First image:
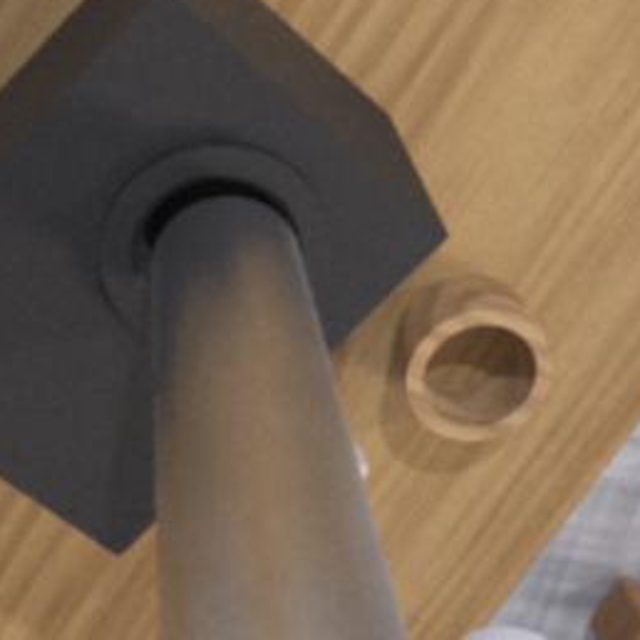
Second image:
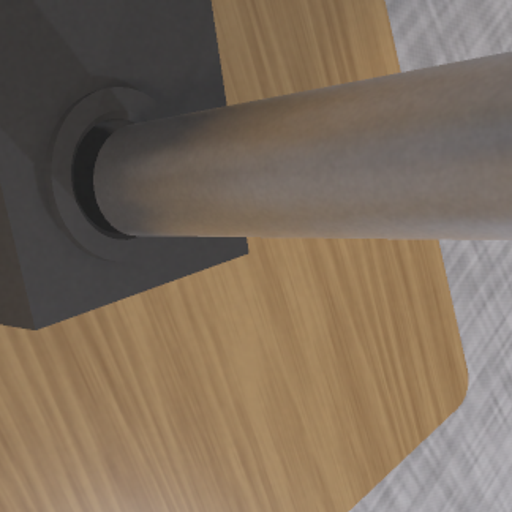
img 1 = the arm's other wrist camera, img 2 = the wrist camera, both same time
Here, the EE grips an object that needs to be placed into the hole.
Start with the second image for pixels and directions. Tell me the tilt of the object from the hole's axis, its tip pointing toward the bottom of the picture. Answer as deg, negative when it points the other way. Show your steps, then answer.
Tip at [132, 181]
50 mm back along its center line: [348, 162]
If it were straight, that would be at [348, 151]
The difference has a component of 10.9 px toward the bottom of the picture
At about 7.47 px/mm, that's 10.9 / 7.47 = 1.5 mm
Its tail end leans asin(1.5 / 50) = 2° that way, so its tip points toward the top of the picture
Answer: -2
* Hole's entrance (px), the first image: [216, 253]
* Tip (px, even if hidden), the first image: [224, 258]
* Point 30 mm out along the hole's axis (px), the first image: [226, 372]
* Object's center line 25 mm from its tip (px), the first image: [239, 353]
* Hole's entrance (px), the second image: [124, 176]
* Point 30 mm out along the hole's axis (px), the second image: [232, 159]
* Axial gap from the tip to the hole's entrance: 2.8 mm
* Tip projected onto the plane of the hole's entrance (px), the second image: [123, 182]
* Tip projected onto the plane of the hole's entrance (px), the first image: [224, 249]
